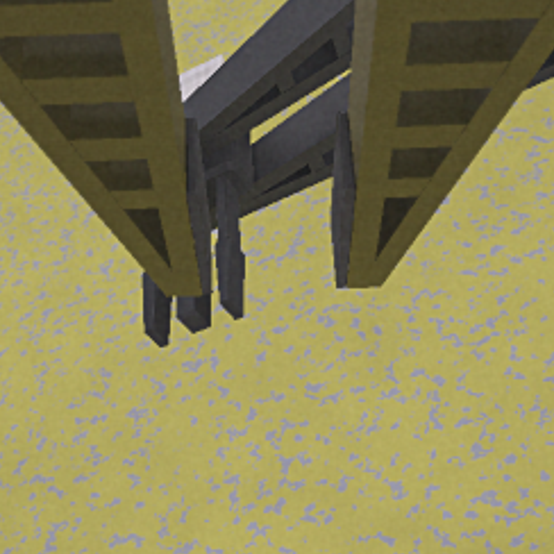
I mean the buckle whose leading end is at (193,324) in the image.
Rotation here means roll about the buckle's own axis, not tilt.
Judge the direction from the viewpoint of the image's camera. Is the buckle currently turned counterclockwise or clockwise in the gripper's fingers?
counterclockwise
